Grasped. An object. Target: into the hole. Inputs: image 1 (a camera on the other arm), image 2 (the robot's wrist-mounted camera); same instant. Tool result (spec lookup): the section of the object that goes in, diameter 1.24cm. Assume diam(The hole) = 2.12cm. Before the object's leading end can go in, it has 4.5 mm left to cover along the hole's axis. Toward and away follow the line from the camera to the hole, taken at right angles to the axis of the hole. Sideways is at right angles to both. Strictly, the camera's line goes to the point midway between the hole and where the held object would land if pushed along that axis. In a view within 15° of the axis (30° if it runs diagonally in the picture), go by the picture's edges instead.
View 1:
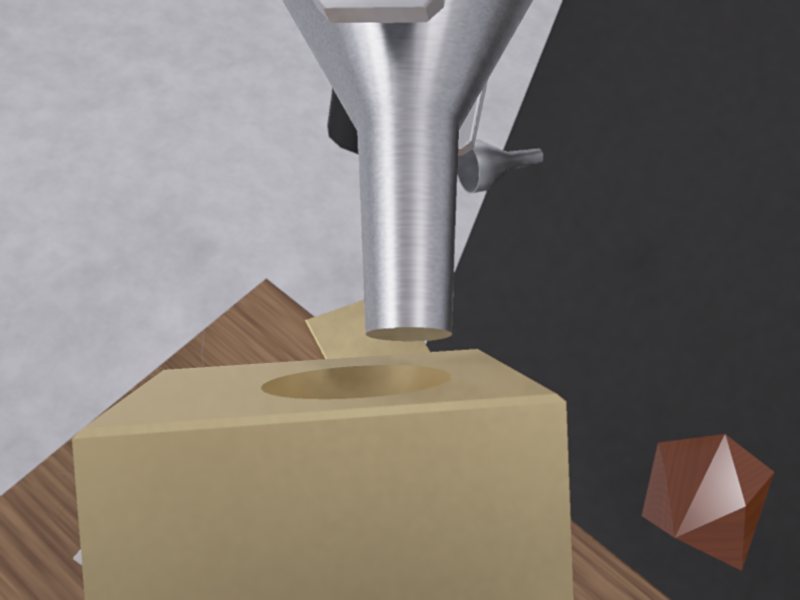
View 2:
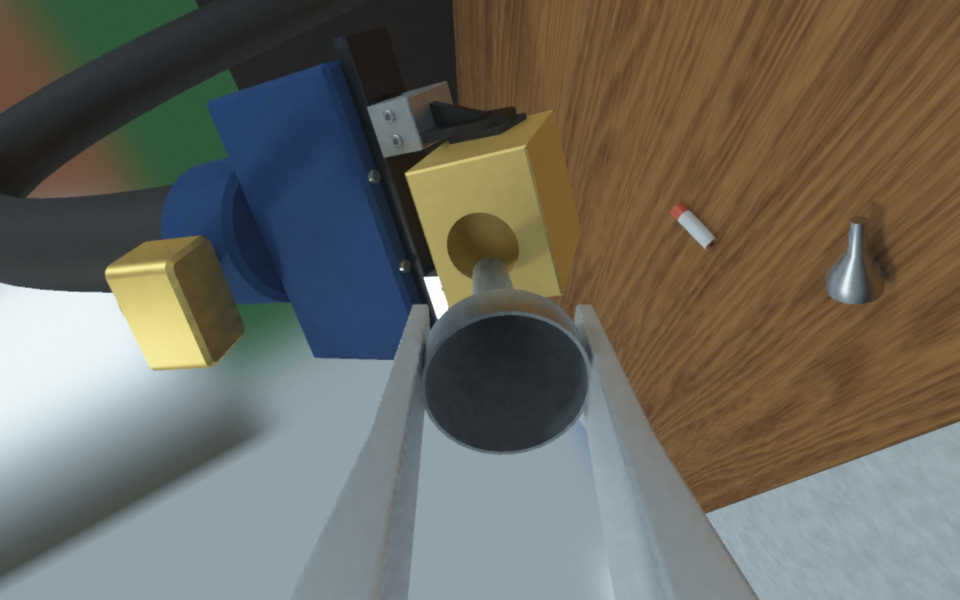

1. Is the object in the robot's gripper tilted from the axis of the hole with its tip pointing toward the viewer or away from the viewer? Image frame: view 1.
toward
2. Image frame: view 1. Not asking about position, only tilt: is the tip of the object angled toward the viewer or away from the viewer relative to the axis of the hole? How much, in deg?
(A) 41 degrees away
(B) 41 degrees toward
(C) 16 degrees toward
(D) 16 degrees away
C
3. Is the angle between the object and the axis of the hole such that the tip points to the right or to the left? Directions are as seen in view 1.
left
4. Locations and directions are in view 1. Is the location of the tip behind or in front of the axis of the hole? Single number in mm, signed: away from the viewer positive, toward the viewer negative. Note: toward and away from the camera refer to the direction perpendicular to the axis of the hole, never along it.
2.2
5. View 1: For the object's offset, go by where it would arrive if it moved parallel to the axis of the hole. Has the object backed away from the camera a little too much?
Yes
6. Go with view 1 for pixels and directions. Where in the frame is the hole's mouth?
[356, 380]
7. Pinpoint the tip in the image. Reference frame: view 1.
[408, 334]
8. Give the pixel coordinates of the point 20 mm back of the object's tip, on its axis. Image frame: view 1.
[408, 170]
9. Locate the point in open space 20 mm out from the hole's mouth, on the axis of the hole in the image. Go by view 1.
[346, 200]
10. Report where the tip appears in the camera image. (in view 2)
[490, 273]
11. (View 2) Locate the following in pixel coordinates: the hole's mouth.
[482, 248]
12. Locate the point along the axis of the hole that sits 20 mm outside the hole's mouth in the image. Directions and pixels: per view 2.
[464, 276]
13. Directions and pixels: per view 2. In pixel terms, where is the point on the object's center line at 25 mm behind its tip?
[496, 315]
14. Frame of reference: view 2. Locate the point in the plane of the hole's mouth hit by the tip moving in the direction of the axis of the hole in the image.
[493, 267]
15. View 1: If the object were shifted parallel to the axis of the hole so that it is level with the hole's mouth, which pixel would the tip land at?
[410, 373]
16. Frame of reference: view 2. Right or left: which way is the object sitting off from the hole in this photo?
right
